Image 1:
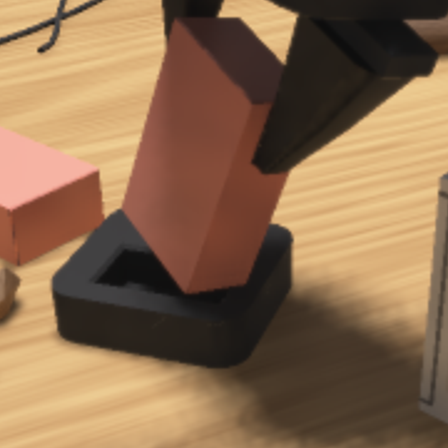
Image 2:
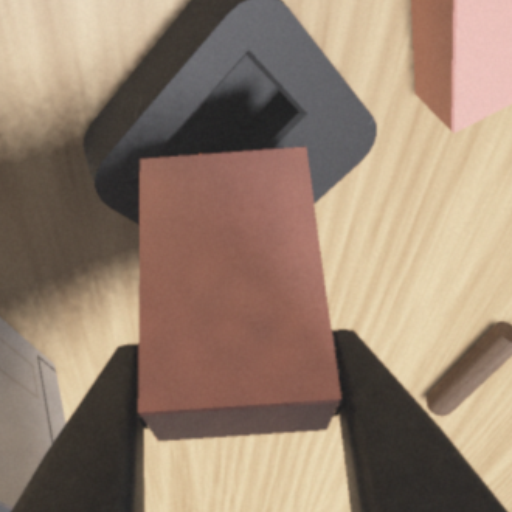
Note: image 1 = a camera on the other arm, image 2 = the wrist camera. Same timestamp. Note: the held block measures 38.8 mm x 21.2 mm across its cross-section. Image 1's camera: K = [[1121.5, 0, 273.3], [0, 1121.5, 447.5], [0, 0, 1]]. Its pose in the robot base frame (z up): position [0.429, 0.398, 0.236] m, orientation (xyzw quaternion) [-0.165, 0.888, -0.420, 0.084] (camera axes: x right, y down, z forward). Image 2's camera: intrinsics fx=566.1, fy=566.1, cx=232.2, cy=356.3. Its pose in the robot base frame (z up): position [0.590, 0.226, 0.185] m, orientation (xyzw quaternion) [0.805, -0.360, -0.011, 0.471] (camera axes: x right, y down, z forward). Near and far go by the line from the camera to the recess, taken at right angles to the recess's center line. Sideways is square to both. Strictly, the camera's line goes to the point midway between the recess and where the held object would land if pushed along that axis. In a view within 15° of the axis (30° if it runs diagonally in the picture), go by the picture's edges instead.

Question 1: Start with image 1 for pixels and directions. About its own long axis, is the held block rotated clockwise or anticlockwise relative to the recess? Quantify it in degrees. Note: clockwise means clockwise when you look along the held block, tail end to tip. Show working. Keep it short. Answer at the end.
Across its tip, its midline runs from [153, 251] to [210, 243]
Matched to the recess, that would run from [169, 263] to [194, 231]
So it's rolled about 37° clockwise
Answer: clockwise, 37°

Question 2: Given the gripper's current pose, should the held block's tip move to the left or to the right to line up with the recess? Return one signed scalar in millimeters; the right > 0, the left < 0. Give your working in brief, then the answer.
Tip at [182, 247], recess at [169, 272]
Gap along the axis ≈ 7.5 mm
Pushed straight in, it lands at [183, 269]
Its miss has a component of 14.5 px to the right
Scale that way ≈ 3.34 px/mm
Offset = 14.5 / 3.34 = 4.3 mm
Answer: -4.3

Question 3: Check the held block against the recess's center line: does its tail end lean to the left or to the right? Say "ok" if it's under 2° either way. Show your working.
Tip at [182, 247]
50 mm back along its center line: [231, 100]
If it were straight, that would be at [171, 82]
The difference has a component of 59.0 px to the right
At about 3.75 px/mm, that's 59.0 / 3.75 = 15.7 mm
Its tail end leans asin(15.7 / 50) = 18° that way, so its tip points to the left
Answer: right

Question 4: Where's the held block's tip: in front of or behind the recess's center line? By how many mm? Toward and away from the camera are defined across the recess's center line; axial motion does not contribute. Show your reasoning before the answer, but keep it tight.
Image 1: tip at [182, 247], recess at [169, 272]
Image 2: tip at [225, 181], recess at [218, 148]
Let g be the gap along the axis, d the offset away from image 1's camera, and s the offset to the right in image 1
s ≈ 4.3 mm
In image 1 it looks 7.0 mm out along the axis: 0.86 g + 0.5 d = 7.0
In image 2 it looks -2.4 mm across the axis (right is positive): 0.67 d - 0.74 s = -2.4
Solving: g = 7.5 mm, d = 1.2 mm
Answer: behind, 1.2 mm

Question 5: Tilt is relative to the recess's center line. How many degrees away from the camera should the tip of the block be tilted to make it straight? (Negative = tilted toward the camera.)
-9°

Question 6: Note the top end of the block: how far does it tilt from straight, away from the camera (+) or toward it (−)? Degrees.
-9°

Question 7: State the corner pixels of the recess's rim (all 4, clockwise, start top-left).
[123, 245], [244, 264], [218, 301], [93, 280]

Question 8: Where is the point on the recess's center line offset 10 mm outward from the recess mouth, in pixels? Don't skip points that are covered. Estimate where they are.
[167, 242]

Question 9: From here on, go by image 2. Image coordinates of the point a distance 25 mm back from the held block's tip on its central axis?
[230, 267]

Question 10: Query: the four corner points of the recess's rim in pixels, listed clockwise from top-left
[248, 57], [301, 114], [194, 221], [134, 183]

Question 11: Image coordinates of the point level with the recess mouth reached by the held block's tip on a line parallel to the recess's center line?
[216, 164]

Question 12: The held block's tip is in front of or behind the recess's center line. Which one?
behind
